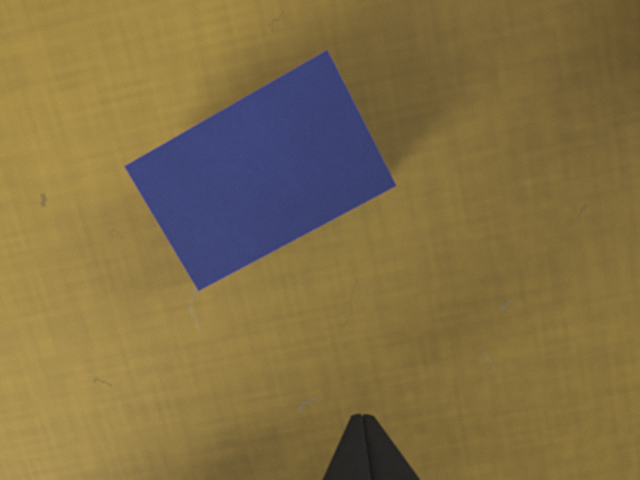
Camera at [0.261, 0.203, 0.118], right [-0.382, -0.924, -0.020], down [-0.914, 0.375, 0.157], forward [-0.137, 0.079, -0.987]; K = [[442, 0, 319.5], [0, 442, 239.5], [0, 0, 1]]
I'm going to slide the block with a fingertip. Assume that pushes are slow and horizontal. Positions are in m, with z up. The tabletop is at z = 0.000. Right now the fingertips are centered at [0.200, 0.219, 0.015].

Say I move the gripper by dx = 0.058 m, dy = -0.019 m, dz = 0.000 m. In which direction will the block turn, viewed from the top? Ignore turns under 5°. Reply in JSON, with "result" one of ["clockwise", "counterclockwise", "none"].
{"result": "counterclockwise"}

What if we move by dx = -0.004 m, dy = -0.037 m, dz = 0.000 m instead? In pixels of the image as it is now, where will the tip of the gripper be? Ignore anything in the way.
[506, 382]
